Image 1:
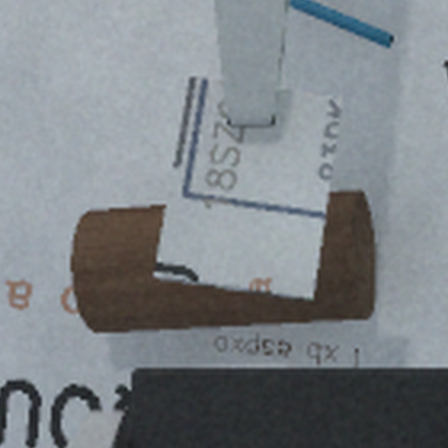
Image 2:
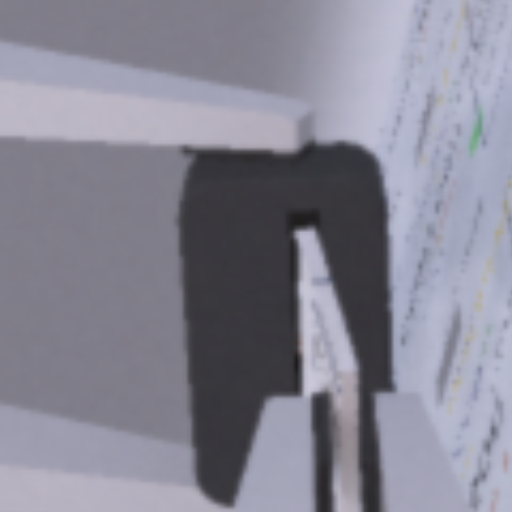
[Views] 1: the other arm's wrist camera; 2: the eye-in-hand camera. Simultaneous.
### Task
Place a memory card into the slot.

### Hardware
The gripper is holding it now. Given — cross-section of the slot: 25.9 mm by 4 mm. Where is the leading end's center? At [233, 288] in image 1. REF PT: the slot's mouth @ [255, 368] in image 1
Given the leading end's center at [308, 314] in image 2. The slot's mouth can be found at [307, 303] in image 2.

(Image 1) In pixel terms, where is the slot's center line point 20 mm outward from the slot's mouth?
[256, 235]
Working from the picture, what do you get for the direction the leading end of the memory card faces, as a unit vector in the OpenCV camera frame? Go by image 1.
[-0.15, 0.96, -0.22]
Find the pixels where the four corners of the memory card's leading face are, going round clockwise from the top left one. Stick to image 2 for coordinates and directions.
[297, 229], [314, 228], [319, 394], [303, 395]
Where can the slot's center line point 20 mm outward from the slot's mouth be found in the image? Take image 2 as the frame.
[308, 365]
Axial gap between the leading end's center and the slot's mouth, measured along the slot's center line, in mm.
12 mm
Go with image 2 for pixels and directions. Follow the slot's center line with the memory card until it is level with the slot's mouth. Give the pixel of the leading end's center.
[307, 279]
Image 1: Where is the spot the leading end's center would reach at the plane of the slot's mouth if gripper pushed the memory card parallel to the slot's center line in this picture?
[233, 368]
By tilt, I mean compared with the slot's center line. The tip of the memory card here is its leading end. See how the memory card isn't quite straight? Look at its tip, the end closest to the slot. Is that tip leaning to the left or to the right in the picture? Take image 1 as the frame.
Left
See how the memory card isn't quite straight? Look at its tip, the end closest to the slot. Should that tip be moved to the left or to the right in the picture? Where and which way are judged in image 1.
Right
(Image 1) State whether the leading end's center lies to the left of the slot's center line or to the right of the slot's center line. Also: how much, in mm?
3 mm left
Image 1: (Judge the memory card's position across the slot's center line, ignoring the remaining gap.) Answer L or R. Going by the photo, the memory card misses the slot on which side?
L
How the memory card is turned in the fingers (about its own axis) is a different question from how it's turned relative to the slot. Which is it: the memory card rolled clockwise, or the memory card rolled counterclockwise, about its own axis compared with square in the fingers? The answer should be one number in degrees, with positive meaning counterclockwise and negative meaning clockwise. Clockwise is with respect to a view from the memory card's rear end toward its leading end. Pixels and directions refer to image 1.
-0.6
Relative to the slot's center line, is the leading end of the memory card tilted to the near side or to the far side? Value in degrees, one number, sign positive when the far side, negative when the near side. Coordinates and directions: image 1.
-7.2
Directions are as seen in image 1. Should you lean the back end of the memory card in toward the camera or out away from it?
toward
